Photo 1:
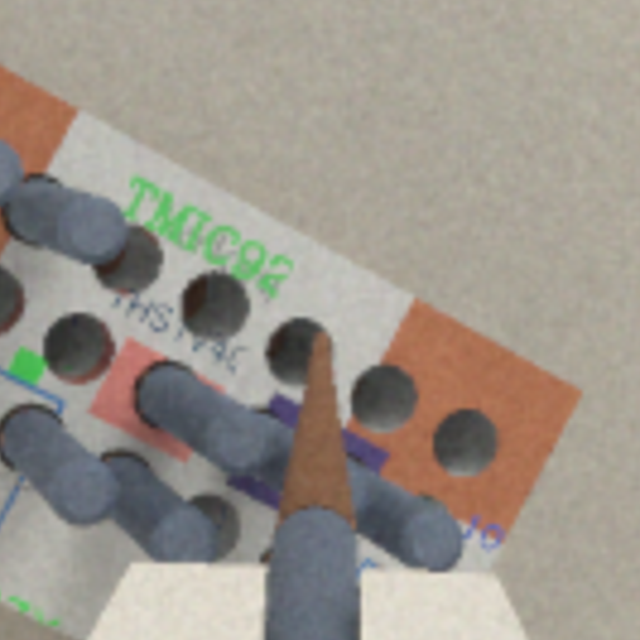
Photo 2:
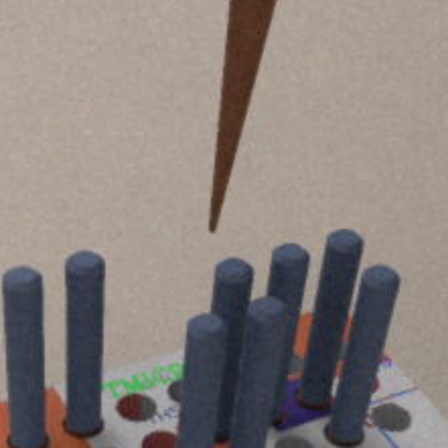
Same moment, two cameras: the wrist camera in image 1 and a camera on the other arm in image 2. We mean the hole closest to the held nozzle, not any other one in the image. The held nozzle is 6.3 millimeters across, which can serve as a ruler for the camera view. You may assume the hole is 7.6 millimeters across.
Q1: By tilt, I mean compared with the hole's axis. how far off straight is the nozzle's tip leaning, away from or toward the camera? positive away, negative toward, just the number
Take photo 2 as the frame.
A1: +18°

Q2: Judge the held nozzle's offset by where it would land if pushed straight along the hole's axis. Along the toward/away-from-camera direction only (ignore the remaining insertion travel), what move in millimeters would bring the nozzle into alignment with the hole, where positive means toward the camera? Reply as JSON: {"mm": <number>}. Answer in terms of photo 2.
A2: {"mm": 2.4}

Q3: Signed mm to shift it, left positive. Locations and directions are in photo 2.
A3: 1.4 mm

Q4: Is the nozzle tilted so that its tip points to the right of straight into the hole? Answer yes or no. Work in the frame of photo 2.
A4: no

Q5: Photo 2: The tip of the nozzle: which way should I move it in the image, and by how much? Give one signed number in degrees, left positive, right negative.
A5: -2°
